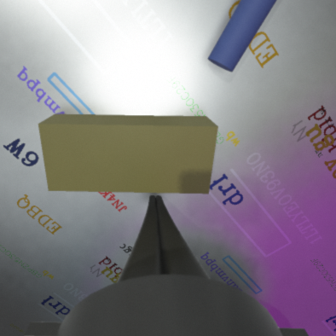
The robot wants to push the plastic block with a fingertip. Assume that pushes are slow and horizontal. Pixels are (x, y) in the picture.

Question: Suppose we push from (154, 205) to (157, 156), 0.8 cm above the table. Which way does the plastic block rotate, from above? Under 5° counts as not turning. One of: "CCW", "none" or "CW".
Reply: CCW
